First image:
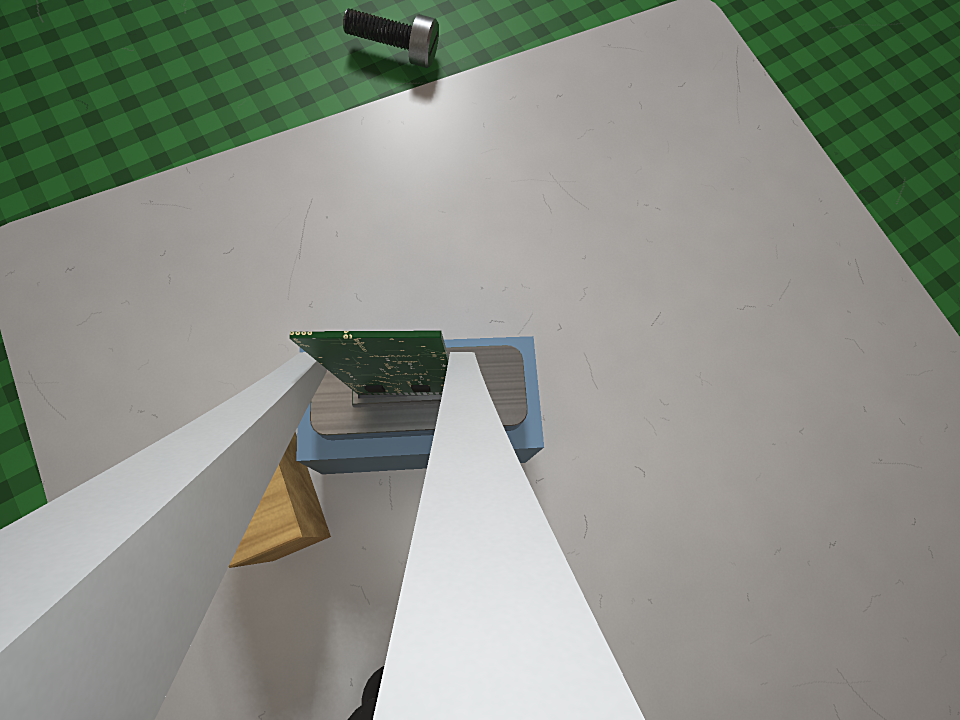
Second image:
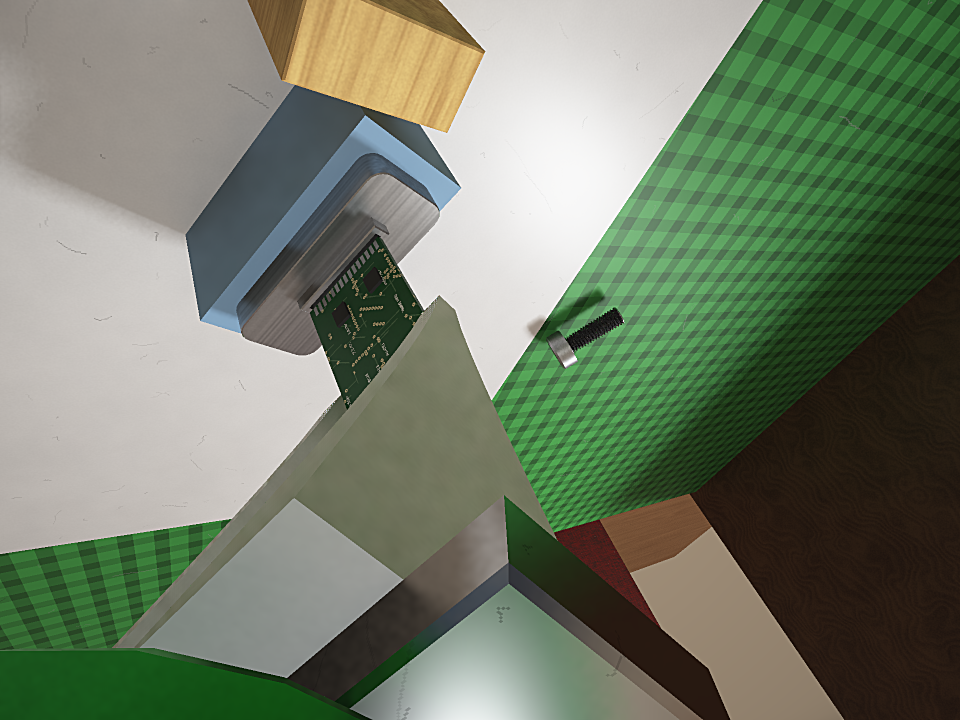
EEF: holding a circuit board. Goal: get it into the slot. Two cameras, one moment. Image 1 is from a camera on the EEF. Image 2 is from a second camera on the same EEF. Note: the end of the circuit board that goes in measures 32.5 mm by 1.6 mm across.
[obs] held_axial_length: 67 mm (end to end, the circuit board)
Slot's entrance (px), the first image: [408, 393]
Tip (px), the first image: [408, 392]
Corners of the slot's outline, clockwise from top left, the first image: [357, 392], [458, 387], [458, 393], [357, 398]
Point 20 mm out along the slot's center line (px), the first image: [405, 377]
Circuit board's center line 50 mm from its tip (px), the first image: [379, 354]
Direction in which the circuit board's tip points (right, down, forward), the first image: [0.02, 0.24, 0.97]
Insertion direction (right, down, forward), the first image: [-0.07, 0.29, 0.95]
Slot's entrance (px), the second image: [344, 273]
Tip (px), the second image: [344, 276]
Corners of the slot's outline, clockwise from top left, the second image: [375, 233], [381, 236], [314, 310], [309, 308]
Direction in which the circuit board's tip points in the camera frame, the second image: [-0.42, -0.66, 0.62]
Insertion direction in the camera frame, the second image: [-0.39, -0.74, 0.55]
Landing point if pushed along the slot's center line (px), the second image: [343, 272]
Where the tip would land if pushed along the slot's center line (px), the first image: [408, 393]
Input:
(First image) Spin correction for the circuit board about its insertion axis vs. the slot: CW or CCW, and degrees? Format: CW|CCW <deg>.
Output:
CCW 3.5
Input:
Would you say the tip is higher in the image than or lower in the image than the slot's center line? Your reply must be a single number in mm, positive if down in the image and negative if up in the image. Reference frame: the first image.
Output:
+0.2
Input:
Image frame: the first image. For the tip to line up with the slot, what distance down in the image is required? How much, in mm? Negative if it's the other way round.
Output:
-0.2
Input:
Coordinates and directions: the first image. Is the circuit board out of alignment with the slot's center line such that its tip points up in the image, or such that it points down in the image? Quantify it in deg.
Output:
Up, 3.1°
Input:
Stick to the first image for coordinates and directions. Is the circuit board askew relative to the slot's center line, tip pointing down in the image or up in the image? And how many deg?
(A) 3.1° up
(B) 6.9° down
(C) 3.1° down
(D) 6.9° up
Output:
A
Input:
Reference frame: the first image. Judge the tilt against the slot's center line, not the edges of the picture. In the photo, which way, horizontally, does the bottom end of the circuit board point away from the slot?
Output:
Right
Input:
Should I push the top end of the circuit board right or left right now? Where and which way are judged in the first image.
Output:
Right
